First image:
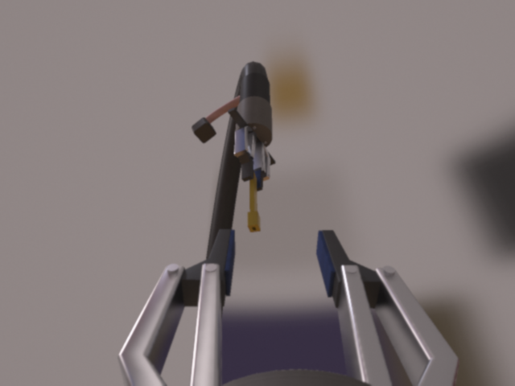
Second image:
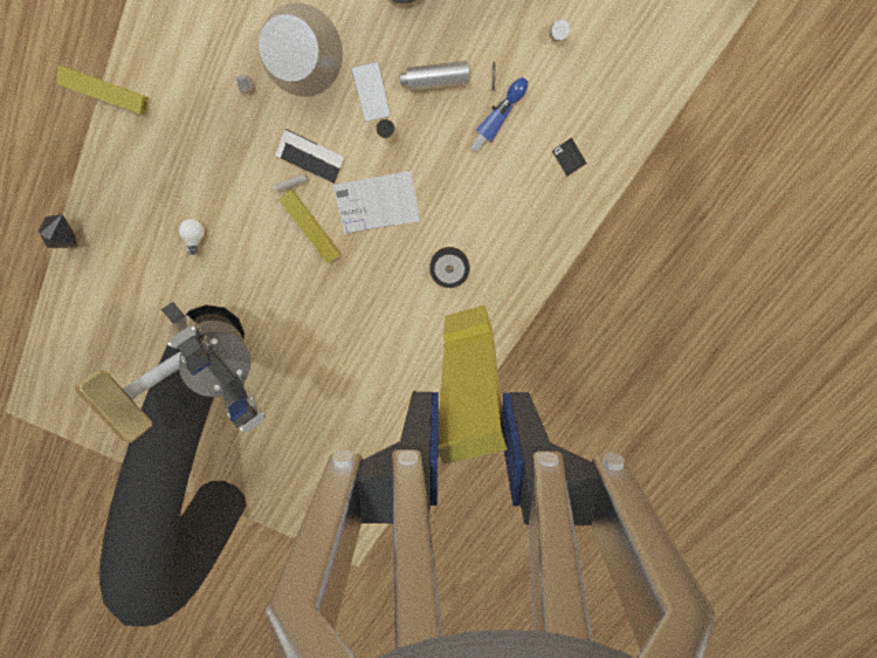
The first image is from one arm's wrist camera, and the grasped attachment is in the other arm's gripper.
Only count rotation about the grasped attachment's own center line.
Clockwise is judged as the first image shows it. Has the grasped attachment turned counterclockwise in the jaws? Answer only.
No

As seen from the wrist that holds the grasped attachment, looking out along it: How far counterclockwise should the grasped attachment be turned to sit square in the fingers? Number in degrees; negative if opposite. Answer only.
-18

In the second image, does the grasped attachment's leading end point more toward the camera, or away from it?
Away
